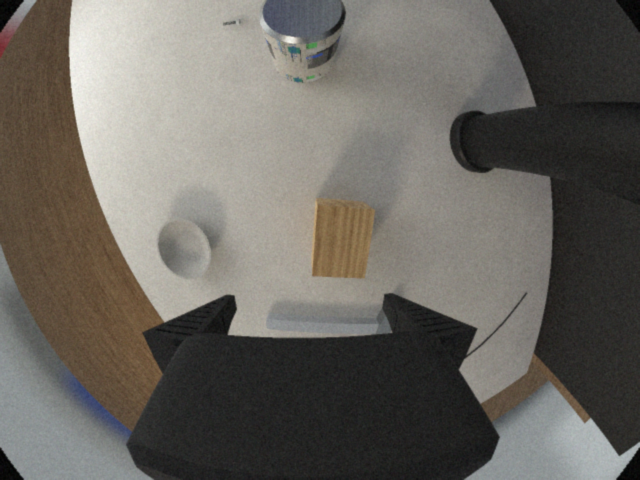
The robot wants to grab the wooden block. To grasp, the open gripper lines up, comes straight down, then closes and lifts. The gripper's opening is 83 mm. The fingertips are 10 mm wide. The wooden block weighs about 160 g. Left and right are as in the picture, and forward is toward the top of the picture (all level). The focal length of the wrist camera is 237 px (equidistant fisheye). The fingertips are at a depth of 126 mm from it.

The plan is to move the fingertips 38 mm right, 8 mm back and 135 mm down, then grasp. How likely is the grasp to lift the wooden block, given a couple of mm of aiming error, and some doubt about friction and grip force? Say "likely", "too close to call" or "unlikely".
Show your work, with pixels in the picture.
Open fingertips: (305, 240) and (379, 240)
Their height above the table: 46 mm
Way in: clear.
The fingers overlap it by 10 mm from their tips.
Width at the pads: 59 mm
Once gripped, the pads press on it head-on.
Weight: about 160 g
Center of mass: (339, 236), 2 mm horizontally from the middle of where it's gripped
The pads can hold that.
Answer: likely

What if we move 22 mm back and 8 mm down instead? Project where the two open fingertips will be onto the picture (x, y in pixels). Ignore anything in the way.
(245, 323) and (375, 322)

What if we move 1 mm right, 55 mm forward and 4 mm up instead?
(221, 206) and (396, 205)

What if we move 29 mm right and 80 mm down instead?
(294, 251) and (388, 250)

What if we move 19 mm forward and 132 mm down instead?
(269, 217) and (348, 217)
